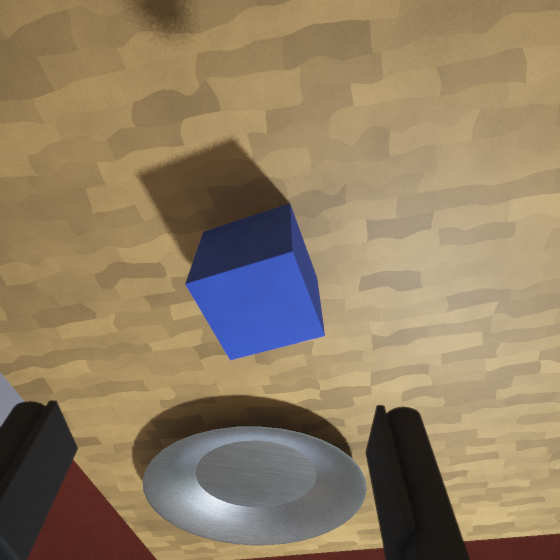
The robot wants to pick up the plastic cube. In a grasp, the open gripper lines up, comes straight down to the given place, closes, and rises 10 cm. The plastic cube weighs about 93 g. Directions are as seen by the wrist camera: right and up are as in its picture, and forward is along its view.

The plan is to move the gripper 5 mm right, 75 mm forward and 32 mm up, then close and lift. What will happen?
It's held firmly, and lifts cleanly.
